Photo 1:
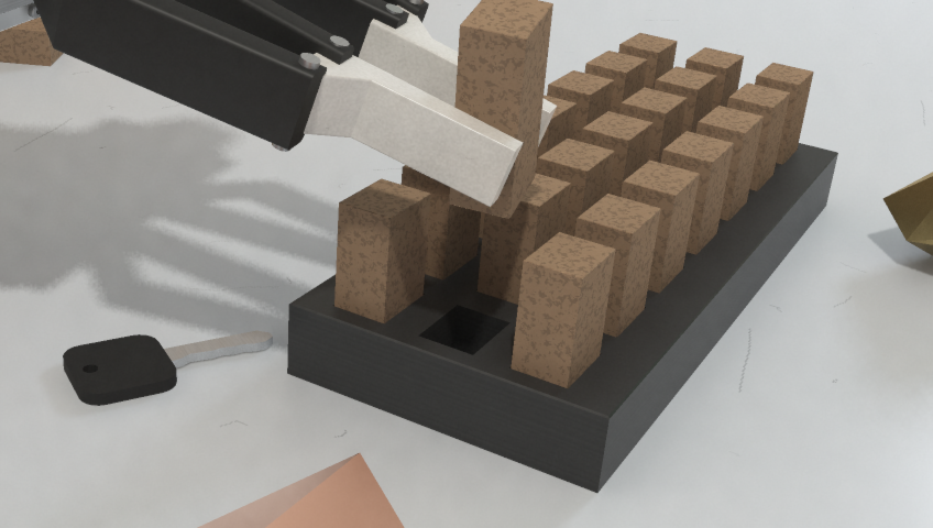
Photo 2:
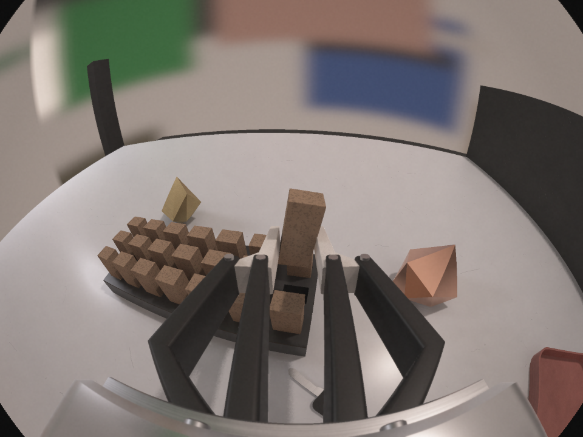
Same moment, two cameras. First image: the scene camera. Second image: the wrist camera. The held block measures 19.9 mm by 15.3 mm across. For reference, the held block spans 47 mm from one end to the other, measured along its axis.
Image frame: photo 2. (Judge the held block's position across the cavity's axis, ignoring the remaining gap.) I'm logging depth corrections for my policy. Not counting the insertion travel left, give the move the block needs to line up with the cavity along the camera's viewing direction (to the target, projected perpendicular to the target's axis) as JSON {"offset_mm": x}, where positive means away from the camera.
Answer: {"offset_mm": -3.4}

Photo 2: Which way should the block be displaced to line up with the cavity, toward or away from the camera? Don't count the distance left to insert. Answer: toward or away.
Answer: toward

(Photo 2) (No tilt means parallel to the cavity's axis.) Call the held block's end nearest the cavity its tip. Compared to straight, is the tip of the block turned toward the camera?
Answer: Yes

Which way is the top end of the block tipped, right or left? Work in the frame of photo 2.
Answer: It's tipped right.

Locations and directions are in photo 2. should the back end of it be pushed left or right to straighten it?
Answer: left

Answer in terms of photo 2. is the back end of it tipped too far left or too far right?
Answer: right

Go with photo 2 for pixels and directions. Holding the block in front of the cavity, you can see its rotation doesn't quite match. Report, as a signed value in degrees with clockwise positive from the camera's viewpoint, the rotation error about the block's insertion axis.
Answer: -10 degrees

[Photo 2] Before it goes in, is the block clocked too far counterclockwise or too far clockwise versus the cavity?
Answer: counterclockwise

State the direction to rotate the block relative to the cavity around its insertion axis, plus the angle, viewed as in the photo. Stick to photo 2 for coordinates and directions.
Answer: clockwise, 10°

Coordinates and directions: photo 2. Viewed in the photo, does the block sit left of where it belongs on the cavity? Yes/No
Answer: Yes

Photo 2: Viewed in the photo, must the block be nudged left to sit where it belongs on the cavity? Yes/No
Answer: No

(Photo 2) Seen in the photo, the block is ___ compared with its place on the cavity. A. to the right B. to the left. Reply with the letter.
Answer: B
